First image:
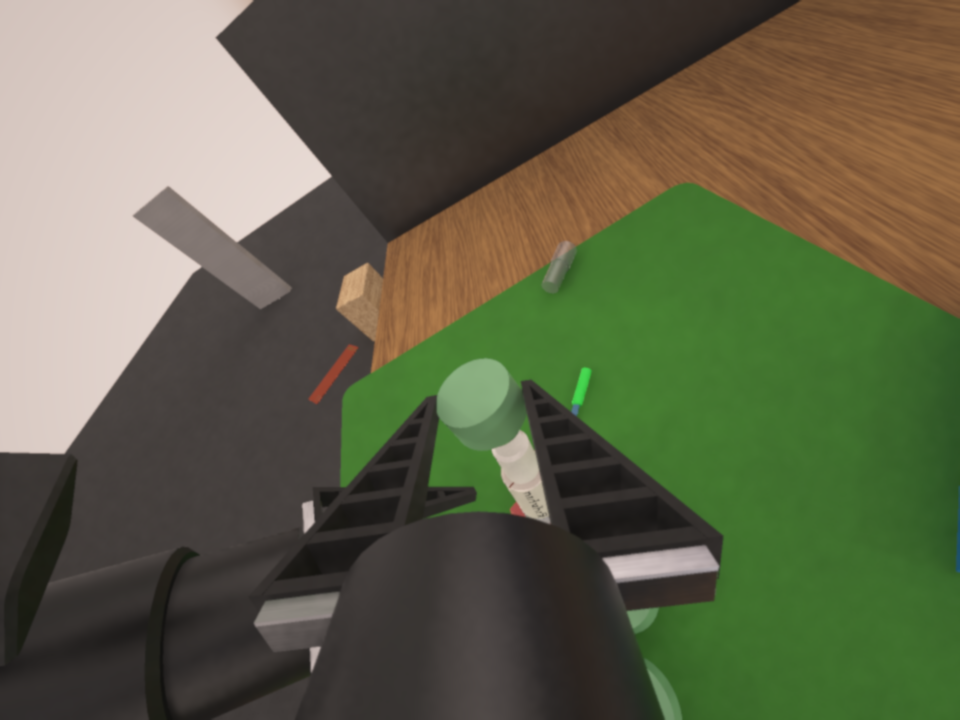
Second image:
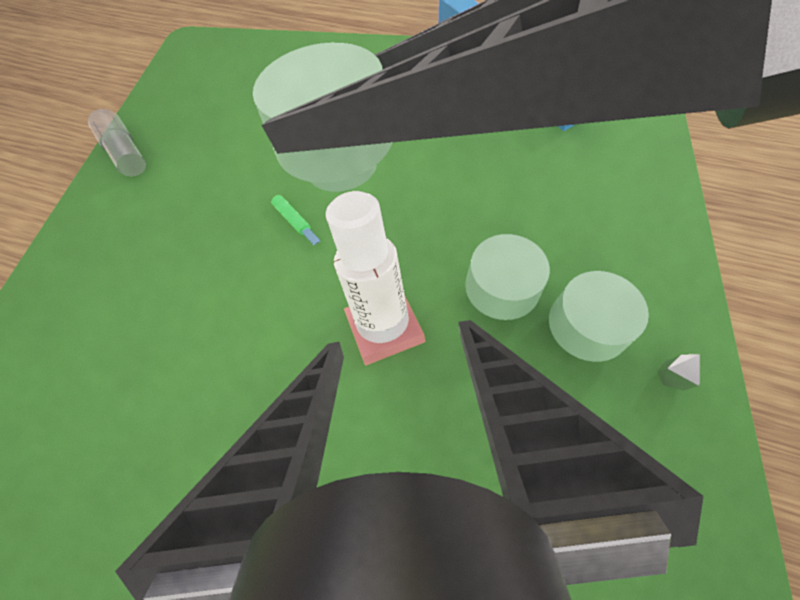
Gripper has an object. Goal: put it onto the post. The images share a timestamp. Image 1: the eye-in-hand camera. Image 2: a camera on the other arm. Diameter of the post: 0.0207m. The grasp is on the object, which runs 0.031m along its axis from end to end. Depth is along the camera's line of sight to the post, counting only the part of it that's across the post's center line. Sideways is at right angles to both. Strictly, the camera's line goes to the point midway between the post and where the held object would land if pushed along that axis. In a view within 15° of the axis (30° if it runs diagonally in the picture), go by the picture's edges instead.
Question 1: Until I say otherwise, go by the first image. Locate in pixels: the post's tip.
(508, 443)
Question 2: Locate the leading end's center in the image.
(499, 425)
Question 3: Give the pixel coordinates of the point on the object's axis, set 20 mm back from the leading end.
(482, 404)
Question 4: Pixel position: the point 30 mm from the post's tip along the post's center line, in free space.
(490, 410)
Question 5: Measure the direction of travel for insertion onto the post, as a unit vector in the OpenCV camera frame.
[0.35, 0.68, 0.64]
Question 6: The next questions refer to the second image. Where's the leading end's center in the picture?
(342, 165)
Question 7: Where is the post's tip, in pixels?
(351, 205)
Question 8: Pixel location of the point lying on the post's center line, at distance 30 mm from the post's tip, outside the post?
(331, 133)
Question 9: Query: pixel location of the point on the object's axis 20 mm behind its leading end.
(327, 114)
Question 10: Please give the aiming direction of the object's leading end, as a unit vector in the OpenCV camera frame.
[0.10, 0.50, 0.86]
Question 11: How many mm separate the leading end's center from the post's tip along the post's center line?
17.5 mm
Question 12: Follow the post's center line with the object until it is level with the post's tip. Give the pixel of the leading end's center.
(352, 205)
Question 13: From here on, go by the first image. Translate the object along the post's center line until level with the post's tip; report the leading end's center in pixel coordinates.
(509, 443)
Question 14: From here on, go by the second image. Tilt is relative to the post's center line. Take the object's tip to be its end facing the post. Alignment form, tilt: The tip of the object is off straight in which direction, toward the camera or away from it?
The tip is off straight by 7° away from the camera.
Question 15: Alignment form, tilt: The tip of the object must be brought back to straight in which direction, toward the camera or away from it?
The tip must be brought back 7° toward the camera.
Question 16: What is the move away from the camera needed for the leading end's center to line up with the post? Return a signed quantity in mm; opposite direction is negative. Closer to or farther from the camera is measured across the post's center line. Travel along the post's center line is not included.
-0.2
